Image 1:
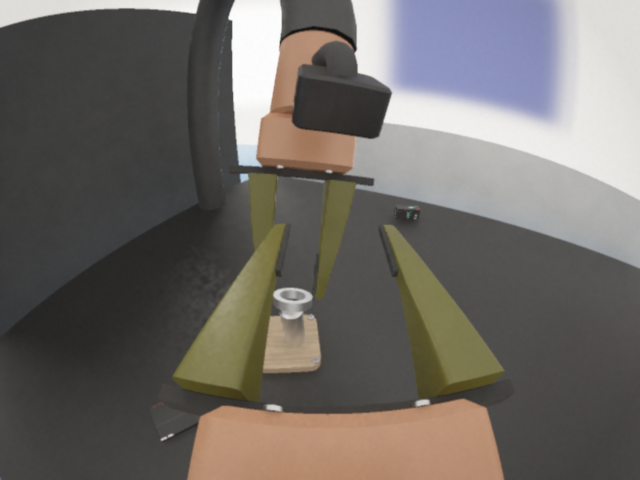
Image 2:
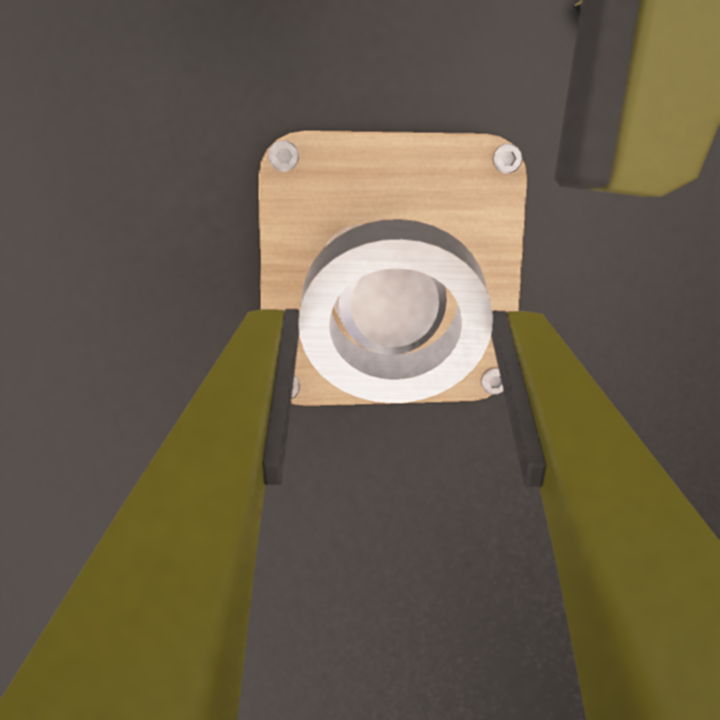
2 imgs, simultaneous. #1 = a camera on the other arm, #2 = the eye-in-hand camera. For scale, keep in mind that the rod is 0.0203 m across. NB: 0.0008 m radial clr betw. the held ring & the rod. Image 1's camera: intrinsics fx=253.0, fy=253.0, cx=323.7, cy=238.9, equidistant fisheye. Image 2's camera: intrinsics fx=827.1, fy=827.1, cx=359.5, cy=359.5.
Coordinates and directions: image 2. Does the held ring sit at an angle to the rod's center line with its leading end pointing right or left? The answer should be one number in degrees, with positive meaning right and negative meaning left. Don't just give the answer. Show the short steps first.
Leading end at x=394, y=302
10 mm back along its center line: x=395, y=334
If it were straight, that would be at x=405, y=314
The difference has a component of 8.0 px left
At about 6.06 px/mm, that's 8.0 / 6.06 = 1.3 mm
Its rear end leans asin(1.3 / 10) = 7° that way, so its leading end points right
Answer: 7
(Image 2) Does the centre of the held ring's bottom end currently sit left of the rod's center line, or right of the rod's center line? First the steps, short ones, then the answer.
Leading end at x=394, y=302, rod at x=395, y=303
Gap along the axis ≈ 7.8 mm
Pushed straight on, it lands at x=386, y=294
Its miss has a component of 8.7 px left
Scale that way ≈ 5.4 px/mm
Offset = 8.7 / 5.4 = 1.6 mm
Answer: Left
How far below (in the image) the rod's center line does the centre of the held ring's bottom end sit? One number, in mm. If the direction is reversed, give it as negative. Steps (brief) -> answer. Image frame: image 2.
Leading end at x=394, y=302, rod at x=395, y=303
Gap along the axis ≈ 7.8 mm
Pushed straight on, it lands at x=386, y=294
Its miss has a component of 9.4 px up in the image
Scale that way ≈ 5.39 px/mm
Offset = 9.4 / 5.39 = 1.7 mm
Answer: -1.7
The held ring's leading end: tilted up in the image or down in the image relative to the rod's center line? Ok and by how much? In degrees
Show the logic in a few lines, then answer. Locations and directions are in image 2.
Leading end at x=394, y=302
10 mm back along its center line: x=395, y=334
If it were straight, that would be at x=405, y=314
The difference has a component of 21.0 px down in the image
At about 6.02 px/mm, that's 21.0 / 6.02 = 3.5 mm
Its rear end leans asin(3.5 / 10) = 20° that way, so its leading end points up in the image
Answer: Up, 20°
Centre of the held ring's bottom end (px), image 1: x=292, y=303
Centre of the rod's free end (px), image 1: x=291, y=308
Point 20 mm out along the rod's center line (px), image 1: x=289, y=291
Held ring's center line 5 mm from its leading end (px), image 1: x=292, y=298
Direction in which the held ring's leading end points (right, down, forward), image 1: [-0.10, 0.98, 0.17]
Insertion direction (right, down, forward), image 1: [-0.01, 0.86, 0.52]
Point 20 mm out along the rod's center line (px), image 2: x=417, y=327
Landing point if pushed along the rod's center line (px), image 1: x=293, y=310
